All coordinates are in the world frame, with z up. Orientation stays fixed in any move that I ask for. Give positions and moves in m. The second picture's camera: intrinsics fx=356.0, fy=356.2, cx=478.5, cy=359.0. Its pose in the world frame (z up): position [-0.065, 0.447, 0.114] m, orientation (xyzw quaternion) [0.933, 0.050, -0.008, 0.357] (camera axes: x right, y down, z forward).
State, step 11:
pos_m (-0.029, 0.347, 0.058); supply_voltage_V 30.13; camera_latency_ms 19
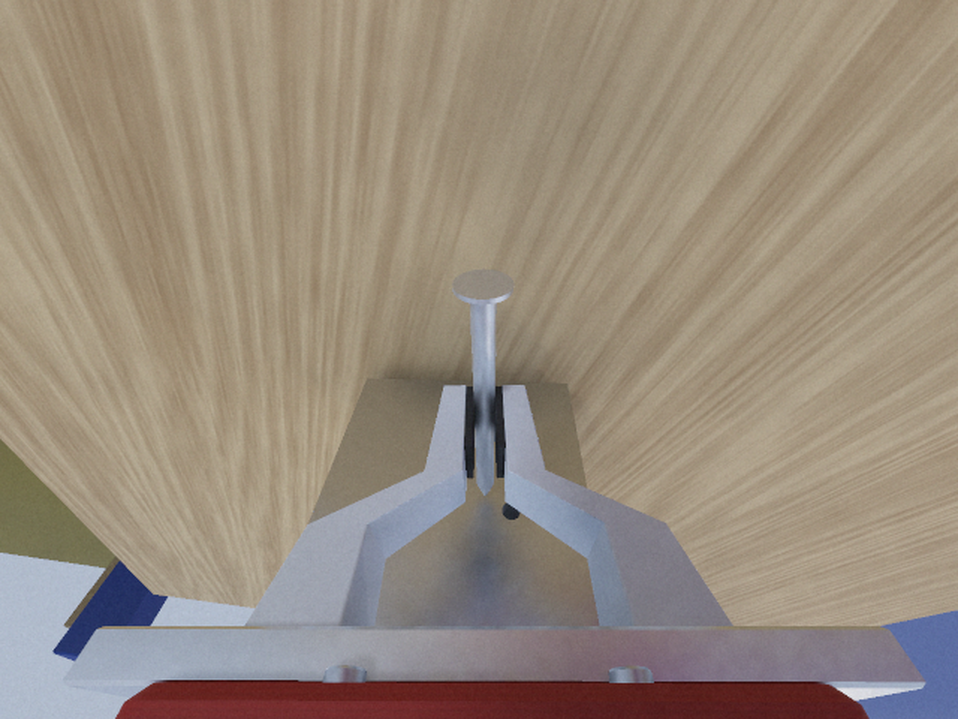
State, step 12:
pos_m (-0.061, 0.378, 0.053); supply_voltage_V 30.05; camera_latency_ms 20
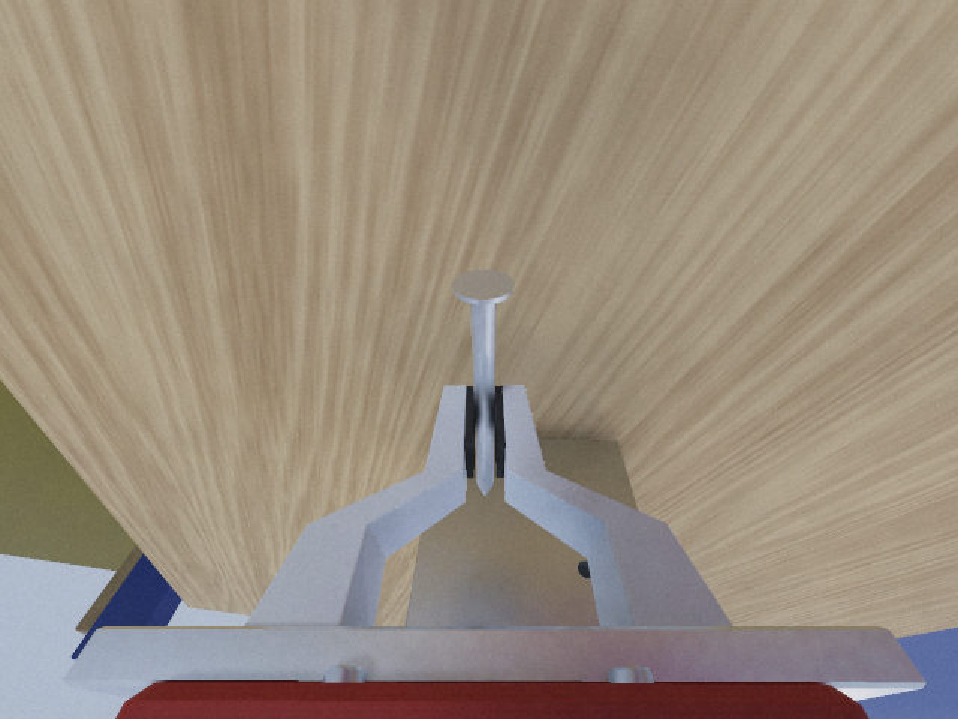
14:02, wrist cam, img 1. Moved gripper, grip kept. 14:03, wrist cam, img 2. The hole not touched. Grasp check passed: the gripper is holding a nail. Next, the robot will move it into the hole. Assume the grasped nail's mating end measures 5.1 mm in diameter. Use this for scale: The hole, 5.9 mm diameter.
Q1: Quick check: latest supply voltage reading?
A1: 30.05 V
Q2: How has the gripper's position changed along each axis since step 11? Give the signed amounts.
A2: (-0.032, 0.031, -0.005)
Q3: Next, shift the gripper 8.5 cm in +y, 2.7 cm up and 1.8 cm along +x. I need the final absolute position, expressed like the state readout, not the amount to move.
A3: (-0.043, 0.463, 0.080)
